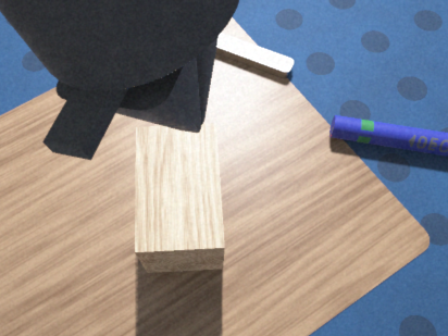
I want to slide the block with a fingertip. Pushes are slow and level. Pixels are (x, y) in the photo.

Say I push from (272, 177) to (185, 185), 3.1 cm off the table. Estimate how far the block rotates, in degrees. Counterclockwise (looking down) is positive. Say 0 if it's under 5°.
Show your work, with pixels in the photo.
In the photo, it goes mostly left.
The center of mass is at (180, 200).
The push's line passes above the center of mass.
Pushing left, above the center of mass, turns it counterclockwise.
Answer: 10
